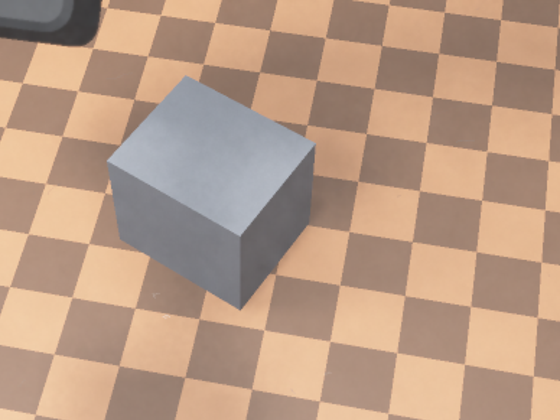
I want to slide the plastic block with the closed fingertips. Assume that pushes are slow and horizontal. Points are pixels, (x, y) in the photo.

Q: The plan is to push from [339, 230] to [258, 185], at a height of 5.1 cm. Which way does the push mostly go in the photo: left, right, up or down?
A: left

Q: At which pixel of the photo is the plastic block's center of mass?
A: [213, 193]

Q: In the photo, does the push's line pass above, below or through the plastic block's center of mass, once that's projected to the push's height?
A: Through it

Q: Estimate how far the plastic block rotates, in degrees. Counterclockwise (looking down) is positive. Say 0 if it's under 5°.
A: 0
